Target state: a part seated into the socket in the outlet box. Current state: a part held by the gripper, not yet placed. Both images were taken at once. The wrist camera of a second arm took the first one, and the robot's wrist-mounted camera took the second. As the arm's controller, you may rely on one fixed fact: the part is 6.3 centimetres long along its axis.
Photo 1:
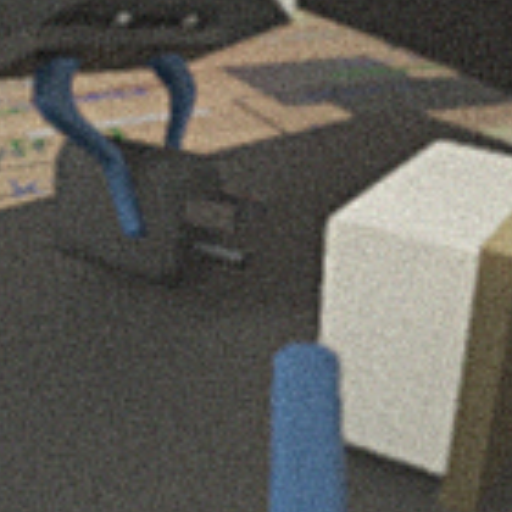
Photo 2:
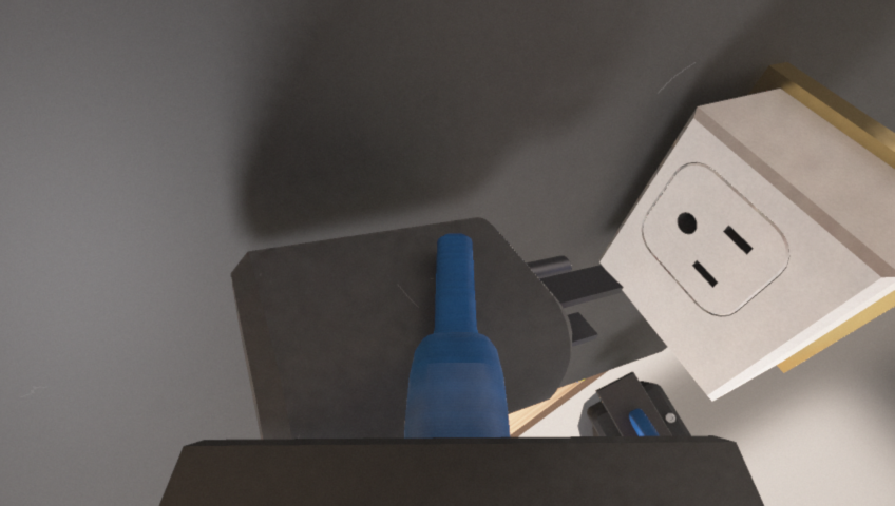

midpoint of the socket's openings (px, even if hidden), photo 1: (385, 280)
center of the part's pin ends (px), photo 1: (249, 237)
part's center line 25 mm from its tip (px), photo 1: (173, 217)
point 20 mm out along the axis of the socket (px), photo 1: (308, 258)
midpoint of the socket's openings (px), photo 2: (704, 241)
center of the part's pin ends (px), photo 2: (583, 284)
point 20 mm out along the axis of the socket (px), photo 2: (641, 264)
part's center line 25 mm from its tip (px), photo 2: (474, 311)
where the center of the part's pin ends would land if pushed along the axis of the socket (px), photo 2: (710, 236)
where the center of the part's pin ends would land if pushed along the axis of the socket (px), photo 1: (388, 275)
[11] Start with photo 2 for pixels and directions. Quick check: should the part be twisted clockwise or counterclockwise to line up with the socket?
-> clockwise
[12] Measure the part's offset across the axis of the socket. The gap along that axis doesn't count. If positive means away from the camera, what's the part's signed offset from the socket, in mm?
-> -2 mm
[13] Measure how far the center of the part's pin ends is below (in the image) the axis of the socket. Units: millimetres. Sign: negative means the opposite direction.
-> 0
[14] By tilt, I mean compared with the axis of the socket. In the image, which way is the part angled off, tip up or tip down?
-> Tip down
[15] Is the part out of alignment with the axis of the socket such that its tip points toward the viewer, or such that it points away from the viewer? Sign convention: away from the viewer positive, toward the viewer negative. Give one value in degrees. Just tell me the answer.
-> 4
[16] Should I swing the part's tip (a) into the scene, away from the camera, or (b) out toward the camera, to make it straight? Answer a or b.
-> b
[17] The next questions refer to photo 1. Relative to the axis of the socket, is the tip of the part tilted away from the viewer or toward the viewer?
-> toward
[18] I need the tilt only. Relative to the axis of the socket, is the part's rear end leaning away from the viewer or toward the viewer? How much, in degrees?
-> 7° away
